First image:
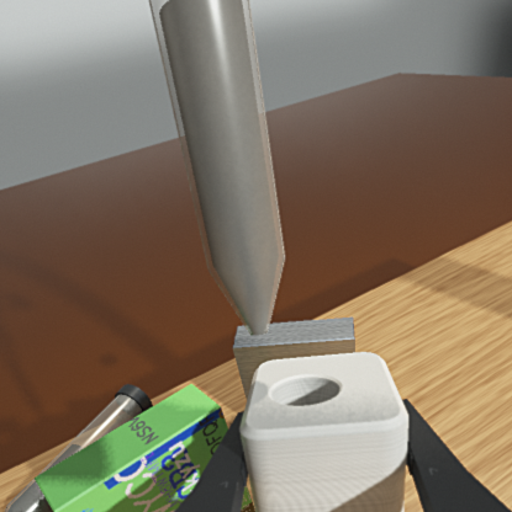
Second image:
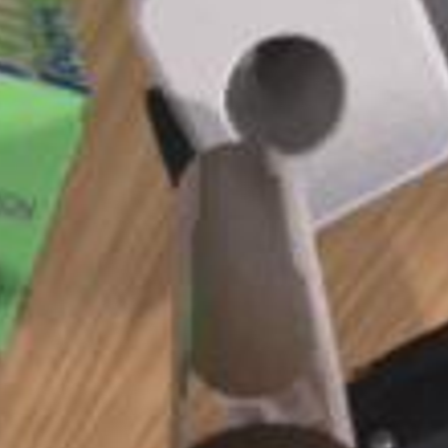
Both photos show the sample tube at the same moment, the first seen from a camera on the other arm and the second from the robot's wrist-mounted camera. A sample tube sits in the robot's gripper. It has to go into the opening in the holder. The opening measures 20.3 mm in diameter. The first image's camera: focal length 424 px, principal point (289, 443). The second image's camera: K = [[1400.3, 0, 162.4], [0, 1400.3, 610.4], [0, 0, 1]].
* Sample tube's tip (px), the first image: (258, 332)
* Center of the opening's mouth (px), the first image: (305, 388)
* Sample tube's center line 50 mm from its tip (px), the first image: (217, 103)
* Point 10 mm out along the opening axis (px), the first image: (302, 356)
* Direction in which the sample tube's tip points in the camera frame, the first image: [0.14, 0.87, 0.47]
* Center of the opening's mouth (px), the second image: (284, 98)
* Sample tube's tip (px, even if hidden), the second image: (236, 168)
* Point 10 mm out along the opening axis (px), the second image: (291, 117)
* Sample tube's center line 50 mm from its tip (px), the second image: (246, 290)
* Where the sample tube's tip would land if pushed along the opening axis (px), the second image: (226, 132)
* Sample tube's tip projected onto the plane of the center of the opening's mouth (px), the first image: (267, 392)

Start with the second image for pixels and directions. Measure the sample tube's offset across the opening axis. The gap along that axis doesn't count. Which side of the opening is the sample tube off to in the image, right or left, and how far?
Left, 10.9 mm

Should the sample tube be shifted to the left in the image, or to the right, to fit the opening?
It should be shifted to the right.

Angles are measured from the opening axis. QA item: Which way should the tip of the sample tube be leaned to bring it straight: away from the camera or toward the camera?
The tip should be leaned 3° toward the camera.

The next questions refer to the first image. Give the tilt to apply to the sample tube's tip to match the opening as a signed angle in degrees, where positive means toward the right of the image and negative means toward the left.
-2°
